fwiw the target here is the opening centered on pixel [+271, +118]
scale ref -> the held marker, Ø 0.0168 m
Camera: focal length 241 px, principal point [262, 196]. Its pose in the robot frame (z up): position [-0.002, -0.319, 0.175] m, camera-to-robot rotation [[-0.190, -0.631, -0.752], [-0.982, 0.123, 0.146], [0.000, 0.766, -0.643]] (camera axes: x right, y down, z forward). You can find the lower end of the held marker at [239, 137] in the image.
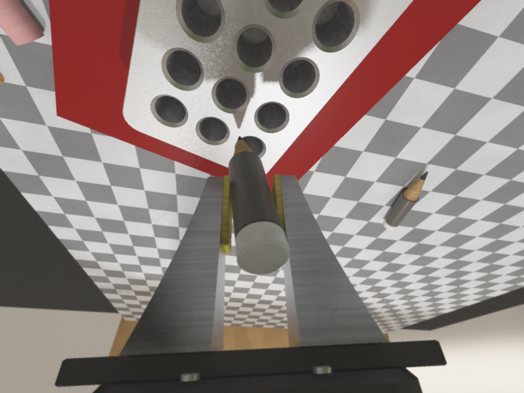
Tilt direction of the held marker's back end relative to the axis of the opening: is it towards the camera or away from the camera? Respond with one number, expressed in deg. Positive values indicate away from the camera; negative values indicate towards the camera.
-13
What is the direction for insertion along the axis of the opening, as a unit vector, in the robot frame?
[0.00, 0.00, -1.00]
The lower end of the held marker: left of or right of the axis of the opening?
Left
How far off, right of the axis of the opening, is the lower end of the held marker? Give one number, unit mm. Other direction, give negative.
-18.9
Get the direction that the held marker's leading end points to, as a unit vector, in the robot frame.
[-0.18, 0.19, -0.96]
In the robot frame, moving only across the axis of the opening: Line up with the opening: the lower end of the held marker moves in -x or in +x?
+x
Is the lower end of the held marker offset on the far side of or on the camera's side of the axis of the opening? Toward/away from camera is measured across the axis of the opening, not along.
Far side
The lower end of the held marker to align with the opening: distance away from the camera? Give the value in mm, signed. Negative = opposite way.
-10.2
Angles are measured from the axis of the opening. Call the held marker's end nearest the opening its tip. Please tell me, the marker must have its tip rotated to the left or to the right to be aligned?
To the right.
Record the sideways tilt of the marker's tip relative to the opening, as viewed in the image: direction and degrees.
Left, 8°
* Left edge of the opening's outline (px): [257, 117]
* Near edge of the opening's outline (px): [272, 104]
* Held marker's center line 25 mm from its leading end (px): [243, 156]
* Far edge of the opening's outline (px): [270, 130]
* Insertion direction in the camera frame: [0.00, -0.77, 0.64]
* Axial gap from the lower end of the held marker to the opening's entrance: 6.1 mm
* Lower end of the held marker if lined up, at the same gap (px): [272, 124]
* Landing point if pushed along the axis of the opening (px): [240, 131]
